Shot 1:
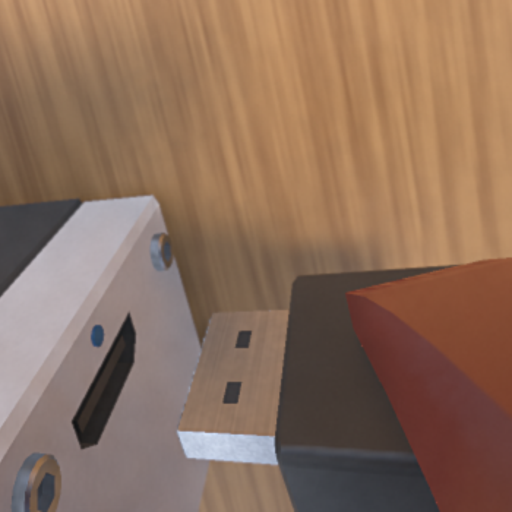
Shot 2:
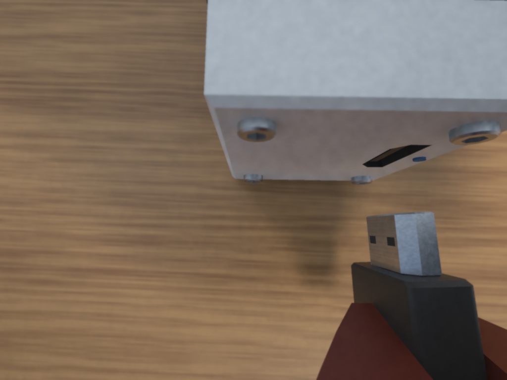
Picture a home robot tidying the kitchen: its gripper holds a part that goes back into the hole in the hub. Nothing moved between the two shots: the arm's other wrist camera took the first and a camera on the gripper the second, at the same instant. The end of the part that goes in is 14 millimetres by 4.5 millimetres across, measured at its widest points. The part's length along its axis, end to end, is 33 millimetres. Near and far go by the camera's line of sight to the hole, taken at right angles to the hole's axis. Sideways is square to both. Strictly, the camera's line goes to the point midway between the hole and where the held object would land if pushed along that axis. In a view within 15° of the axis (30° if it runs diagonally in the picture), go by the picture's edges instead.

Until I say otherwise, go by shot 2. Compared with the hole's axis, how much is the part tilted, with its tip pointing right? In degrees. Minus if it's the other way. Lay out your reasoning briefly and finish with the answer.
Tip at (391, 214)
20 mm back along its center line: (405, 340)
If it were straight, that would be at (399, 340)
The difference has a component of 6.4 px right
At about 7.42 px/mm, that's 6.4 / 7.42 = 0.9 mm
Its rear end leans asin(0.9 / 20) = 3° that way, so its tip points left
So: -3

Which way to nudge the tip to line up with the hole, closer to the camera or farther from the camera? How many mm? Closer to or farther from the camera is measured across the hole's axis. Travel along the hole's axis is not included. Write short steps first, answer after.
Shot 2: tip at (391, 214), hole at (388, 157)
Shot 1: tip at (201, 384), hole at (110, 380)
Let g be the gap along the axis, d the offset away from shot 2's camera, and s the offset to the right in shot 2
s ≈ 0.0 mm
In shot 2 it looks 9.6 mm out along the axis: 0.97 g + 0.24 d = 9.6
In shot 1 it looks -0.1 mm across the axis (down is positive): -0.96 d - 0.28 s = -0.1
Solving: g = 9.9 mm, d = 0.1 mm
So: 0.1 mm closer

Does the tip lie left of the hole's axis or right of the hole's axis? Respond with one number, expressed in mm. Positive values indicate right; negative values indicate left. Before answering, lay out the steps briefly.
Tip at (391, 214), hole at (388, 157)
Gap along the axis ≈ 9.9 mm
Pushed straight in, it lands at (388, 157)
Its miss has a component of 0.3 px left
Scale that way ≈ 6.51 px/mm
Offset = 0.3 / 6.51 = 0.0 mm
So: 0.0
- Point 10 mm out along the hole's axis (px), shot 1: (203, 385)
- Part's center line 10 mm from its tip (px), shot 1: (308, 385)
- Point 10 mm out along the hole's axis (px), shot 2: (392, 215)
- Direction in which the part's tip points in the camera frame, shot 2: [-0.03, -0.99, 0.14]
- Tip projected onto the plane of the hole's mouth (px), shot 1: (111, 379)

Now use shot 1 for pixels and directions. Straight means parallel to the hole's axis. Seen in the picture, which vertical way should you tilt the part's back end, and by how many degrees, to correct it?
Down, 2°
